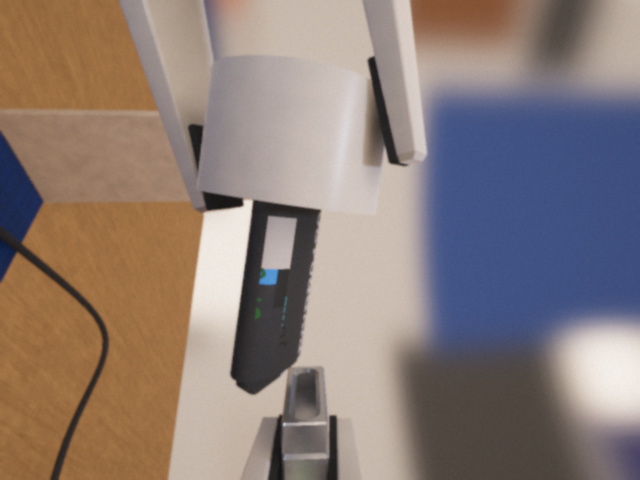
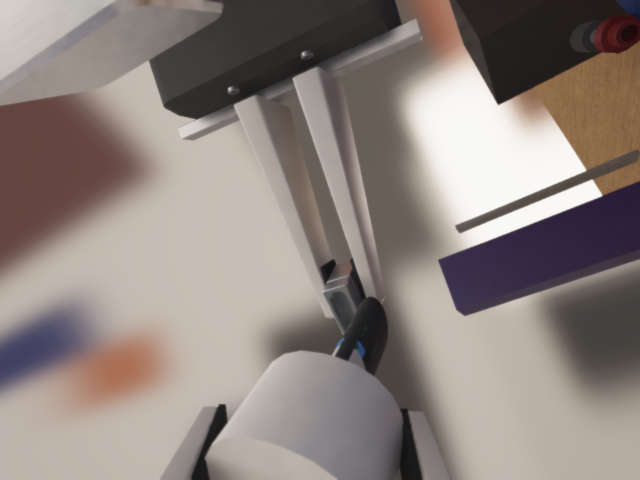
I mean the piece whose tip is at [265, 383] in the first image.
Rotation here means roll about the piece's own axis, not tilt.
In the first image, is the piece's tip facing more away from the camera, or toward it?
away
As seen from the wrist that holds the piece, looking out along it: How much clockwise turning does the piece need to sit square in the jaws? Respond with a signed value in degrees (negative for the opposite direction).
1
